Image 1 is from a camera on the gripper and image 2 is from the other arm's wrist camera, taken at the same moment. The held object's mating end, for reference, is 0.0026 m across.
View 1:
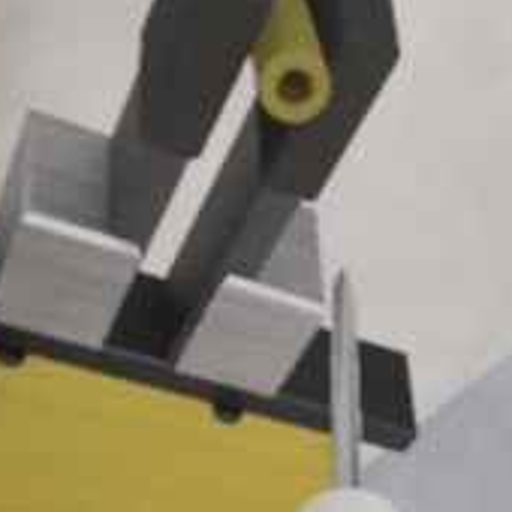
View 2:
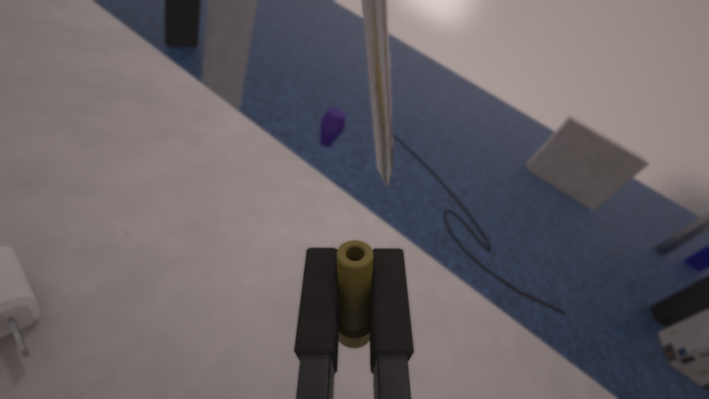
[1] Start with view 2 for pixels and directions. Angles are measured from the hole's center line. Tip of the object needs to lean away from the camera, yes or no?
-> No

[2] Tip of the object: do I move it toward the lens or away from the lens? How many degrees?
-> Toward the lens, 4.8°

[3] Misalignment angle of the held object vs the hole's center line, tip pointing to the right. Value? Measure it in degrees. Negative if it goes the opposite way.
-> 7.0

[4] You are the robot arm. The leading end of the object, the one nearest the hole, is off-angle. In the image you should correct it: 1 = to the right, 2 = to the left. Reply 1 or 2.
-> 2

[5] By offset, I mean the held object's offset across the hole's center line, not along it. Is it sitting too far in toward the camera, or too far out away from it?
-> Too far in toward the camera

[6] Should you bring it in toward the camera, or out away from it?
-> Out away from it

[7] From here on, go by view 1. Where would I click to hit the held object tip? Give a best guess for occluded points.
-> x=342, y=269

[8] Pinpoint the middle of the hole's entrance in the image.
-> x=294, y=88

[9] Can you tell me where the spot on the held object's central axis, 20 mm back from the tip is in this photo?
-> x=345, y=391

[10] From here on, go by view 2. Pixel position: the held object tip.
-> x=386, y=184

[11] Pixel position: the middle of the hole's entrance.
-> x=355, y=252

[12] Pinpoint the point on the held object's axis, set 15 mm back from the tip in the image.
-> x=380, y=94

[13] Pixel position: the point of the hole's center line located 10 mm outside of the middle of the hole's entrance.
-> x=355, y=219

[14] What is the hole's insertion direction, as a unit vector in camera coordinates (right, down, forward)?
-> [-0.01, 0.78, 0.63]

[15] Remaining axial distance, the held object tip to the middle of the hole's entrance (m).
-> 0.0236 m

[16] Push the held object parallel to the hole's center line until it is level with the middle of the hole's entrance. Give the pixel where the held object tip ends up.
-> x=378, y=277

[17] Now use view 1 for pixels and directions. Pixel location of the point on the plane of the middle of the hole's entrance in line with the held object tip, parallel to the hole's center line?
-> x=310, y=154
